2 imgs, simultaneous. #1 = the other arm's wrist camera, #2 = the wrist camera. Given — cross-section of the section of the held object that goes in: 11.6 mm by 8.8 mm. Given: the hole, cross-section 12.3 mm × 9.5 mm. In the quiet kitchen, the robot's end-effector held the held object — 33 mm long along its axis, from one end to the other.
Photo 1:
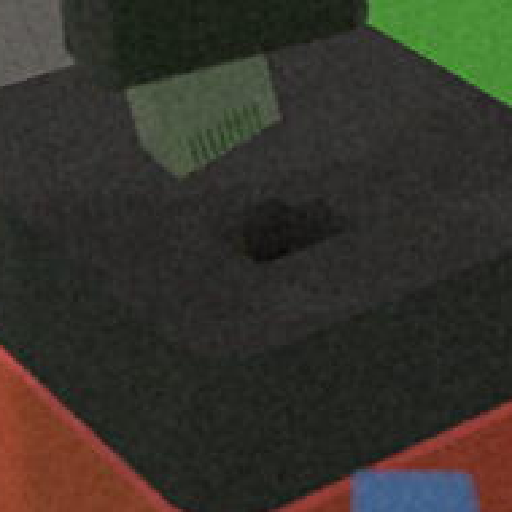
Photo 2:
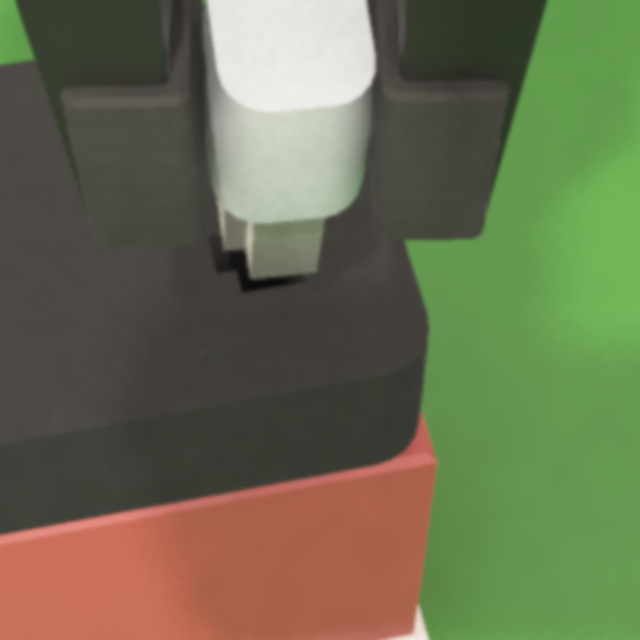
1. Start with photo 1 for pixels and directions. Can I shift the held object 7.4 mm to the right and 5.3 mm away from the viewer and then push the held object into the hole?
No. Tilt the held object's tail end 13° to the right and 10° away from the viewer, pivoting on its leading end. Turn it 4° anticlockwise, as seen from its tail end. Then make that move, and push it straight in.
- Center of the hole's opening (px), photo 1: (288, 230)
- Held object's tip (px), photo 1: (212, 135)
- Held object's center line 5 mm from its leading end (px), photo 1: (200, 94)
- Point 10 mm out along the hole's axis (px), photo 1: (289, 141)
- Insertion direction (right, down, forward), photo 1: [-0.02, 0.93, 0.37]
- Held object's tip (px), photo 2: (275, 223)
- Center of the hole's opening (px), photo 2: (263, 245)
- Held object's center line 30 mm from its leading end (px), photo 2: (289, 47)
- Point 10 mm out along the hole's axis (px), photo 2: (259, 182)
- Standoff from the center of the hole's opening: 13.6 mm
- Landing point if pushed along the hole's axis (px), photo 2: (279, 308)
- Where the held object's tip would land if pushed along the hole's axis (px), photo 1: (212, 259)
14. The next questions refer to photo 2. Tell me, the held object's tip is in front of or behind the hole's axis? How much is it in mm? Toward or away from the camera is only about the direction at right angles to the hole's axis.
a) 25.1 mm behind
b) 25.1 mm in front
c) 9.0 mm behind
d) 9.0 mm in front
d
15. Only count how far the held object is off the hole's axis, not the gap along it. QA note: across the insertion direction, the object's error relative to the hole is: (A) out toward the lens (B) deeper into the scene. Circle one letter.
A
